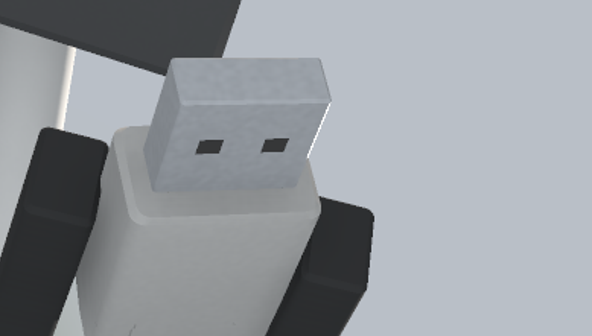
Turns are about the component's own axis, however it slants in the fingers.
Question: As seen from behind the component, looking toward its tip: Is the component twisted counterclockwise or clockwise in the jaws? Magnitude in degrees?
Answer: Clockwise, 18°
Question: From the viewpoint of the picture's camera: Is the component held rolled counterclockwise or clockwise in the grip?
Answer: Counterclockwise
